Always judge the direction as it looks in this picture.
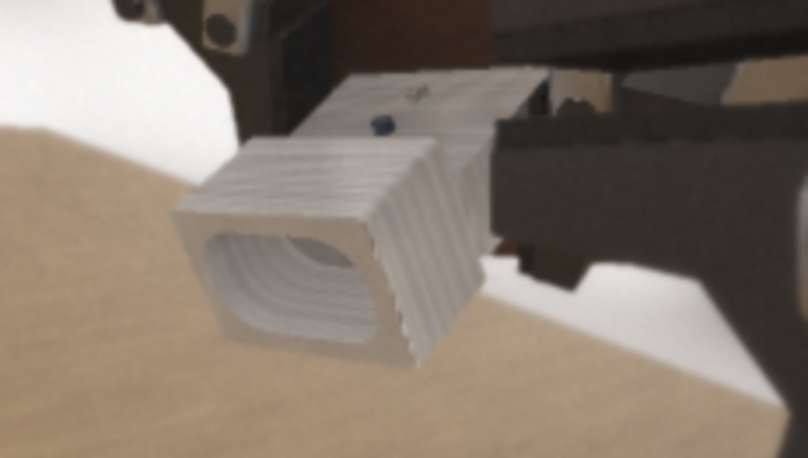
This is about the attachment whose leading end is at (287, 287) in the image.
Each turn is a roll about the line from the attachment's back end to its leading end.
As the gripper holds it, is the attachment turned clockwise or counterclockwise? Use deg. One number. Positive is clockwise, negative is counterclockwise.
-18
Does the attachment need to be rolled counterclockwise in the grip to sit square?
no
